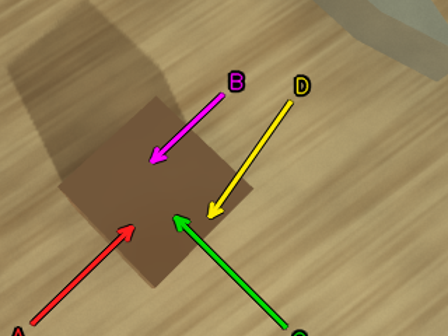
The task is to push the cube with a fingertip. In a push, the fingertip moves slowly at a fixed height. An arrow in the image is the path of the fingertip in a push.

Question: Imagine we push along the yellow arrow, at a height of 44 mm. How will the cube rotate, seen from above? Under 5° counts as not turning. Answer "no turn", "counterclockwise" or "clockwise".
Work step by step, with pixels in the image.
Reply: The push goes from (290, 102) to (210, 216).
In the image, it goes mostly down.
The center of mass is at (153, 200). Projected to the push's height, it's at (155, 190).
The push's line passes right of the center of mass.
Pushing down, right of the center of mass, turns it clockwise.
Answer: clockwise
